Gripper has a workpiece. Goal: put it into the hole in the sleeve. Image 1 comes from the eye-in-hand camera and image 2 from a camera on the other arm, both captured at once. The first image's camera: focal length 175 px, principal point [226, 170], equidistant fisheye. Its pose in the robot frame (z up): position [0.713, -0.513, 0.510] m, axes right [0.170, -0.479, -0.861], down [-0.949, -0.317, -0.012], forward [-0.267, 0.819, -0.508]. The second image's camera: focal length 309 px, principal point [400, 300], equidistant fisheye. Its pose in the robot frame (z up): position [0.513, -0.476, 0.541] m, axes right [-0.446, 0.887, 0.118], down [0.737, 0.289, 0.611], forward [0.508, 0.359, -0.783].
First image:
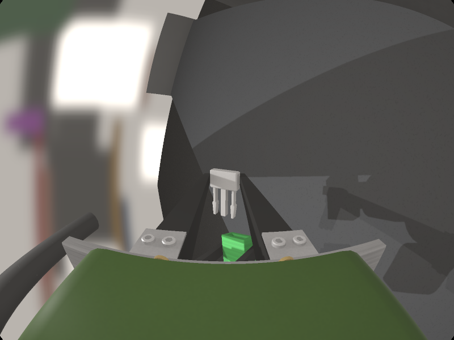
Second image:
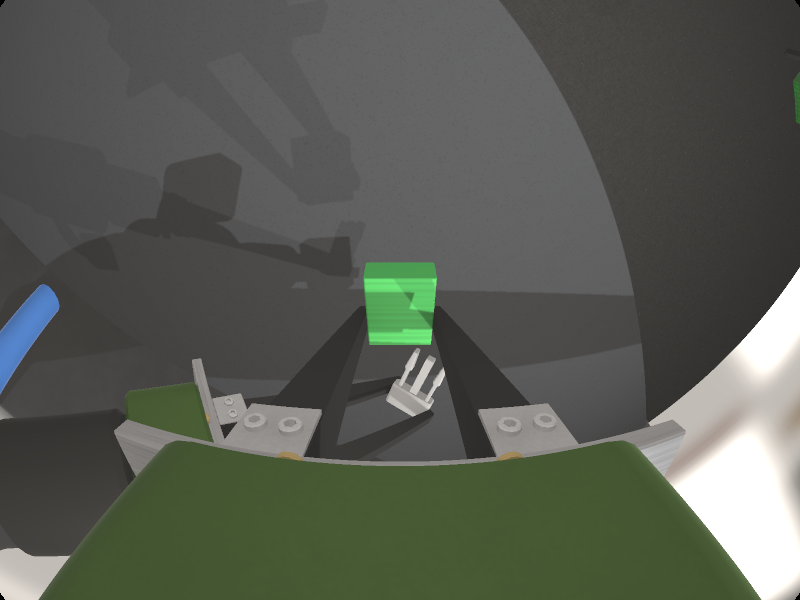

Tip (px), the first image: [224, 215]
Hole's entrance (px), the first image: [237, 235]
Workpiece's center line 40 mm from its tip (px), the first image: [224, 177]
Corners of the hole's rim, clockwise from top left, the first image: [226, 234], [231, 233], [249, 236], [244, 238]
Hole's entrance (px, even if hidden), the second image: [399, 336]
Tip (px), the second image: [431, 358]
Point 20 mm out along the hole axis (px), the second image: [399, 360]
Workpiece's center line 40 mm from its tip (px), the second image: [408, 402]
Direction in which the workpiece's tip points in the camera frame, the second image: [0.33, -0.83, -0.45]
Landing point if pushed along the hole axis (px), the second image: [433, 336]
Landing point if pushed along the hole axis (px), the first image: [225, 232]
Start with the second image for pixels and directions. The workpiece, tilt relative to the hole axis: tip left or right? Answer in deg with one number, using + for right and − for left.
18
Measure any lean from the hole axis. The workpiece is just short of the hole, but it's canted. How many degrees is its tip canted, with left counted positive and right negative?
-18°
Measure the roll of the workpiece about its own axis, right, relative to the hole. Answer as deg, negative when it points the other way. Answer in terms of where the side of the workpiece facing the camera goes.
-27
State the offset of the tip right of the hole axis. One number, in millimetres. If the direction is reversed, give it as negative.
18.8
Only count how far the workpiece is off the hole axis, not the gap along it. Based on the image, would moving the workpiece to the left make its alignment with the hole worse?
No
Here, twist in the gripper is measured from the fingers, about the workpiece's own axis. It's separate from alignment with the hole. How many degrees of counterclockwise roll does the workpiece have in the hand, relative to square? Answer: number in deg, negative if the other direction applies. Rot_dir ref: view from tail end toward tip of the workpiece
-26
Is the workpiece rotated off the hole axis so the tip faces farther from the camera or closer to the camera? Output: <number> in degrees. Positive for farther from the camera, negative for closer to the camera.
11
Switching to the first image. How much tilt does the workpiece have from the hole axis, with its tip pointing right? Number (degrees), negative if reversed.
-5
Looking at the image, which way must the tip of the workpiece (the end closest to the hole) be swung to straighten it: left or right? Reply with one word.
right
